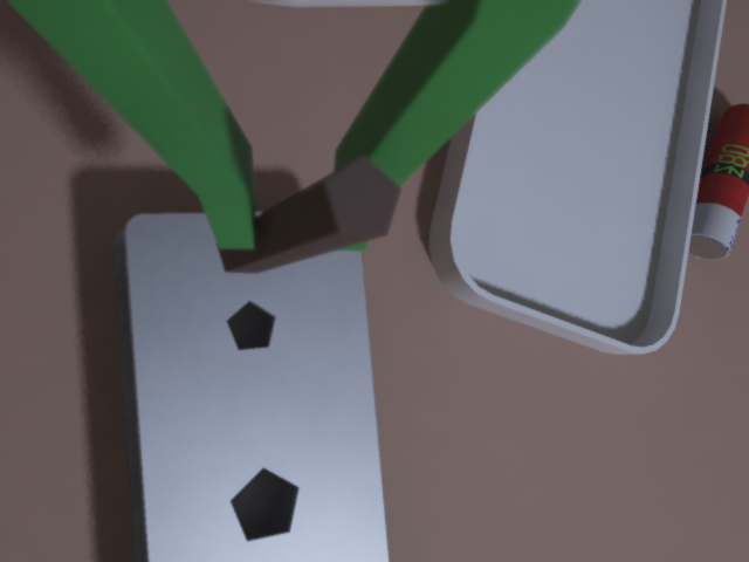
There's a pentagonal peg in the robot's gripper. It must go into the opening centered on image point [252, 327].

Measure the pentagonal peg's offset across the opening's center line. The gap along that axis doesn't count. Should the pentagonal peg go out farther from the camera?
Yes

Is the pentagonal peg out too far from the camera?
No

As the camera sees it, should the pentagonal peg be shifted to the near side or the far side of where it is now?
the far side

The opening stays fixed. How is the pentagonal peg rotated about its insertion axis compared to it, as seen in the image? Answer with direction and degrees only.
clockwise 5 degrees

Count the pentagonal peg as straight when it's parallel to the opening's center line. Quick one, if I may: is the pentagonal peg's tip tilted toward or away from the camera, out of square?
Away

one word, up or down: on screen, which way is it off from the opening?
up
